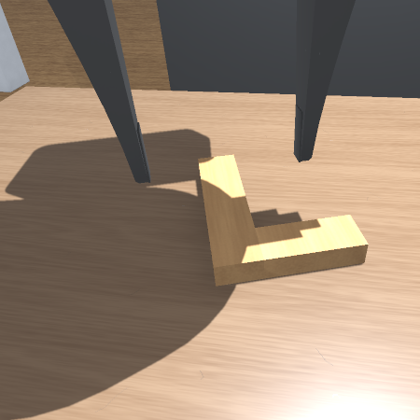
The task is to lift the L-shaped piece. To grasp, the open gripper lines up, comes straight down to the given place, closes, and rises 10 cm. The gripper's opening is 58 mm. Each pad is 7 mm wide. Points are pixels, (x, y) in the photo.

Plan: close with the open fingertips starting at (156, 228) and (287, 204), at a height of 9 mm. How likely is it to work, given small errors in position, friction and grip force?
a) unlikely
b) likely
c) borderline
c
